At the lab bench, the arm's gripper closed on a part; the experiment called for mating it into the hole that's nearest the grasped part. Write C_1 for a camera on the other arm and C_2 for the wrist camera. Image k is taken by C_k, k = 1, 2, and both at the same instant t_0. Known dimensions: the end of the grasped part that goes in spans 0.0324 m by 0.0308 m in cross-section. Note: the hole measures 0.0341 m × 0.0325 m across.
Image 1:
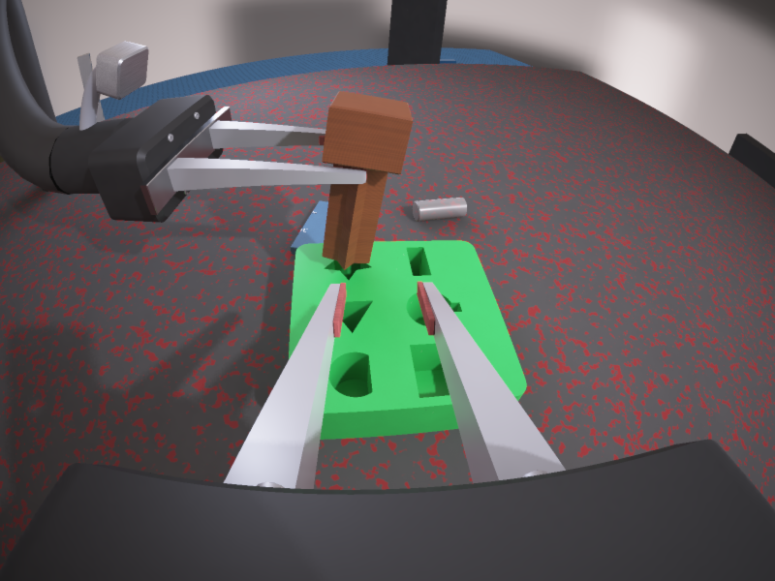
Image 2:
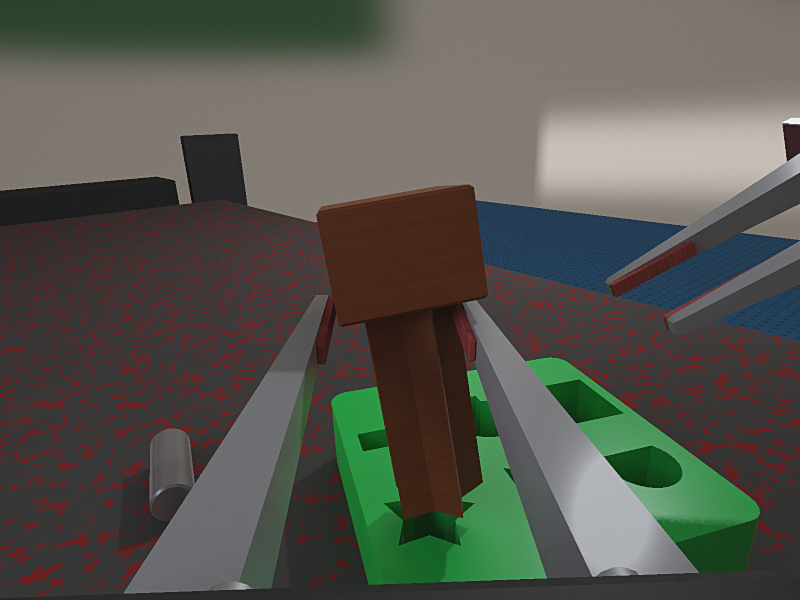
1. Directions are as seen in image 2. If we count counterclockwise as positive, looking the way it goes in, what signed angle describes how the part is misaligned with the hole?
-7°

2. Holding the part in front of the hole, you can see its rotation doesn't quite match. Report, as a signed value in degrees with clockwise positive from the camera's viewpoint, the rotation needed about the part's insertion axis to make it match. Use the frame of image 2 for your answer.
-7 degrees

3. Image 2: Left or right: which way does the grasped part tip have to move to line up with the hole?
Left

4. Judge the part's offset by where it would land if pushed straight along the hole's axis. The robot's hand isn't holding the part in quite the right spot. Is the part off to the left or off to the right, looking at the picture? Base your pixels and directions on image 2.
It's off to the right.

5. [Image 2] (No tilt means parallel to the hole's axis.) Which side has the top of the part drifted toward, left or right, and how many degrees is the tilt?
Left, 8°

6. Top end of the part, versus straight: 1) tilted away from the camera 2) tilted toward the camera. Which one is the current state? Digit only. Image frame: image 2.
1

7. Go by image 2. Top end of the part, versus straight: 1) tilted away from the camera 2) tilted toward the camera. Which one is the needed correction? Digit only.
2
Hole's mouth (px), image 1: (347, 262)
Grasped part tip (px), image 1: (346, 256)
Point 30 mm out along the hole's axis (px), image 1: (347, 228)
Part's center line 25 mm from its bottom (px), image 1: (351, 225)
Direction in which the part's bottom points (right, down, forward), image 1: [-0.19, 0.76, 0.62]
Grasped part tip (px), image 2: (437, 495)
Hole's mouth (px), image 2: (429, 514)
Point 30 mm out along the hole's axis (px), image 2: (427, 444)
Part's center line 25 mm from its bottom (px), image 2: (426, 432)
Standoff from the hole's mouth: 8.5 mm
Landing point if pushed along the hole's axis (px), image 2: (438, 514)
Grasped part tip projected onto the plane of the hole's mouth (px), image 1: (346, 265)

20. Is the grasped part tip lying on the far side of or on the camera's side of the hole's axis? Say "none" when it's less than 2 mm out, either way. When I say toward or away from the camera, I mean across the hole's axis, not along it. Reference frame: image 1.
Camera's side

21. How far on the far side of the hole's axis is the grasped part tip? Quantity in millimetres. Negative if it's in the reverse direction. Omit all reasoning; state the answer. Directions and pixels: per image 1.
-3.1
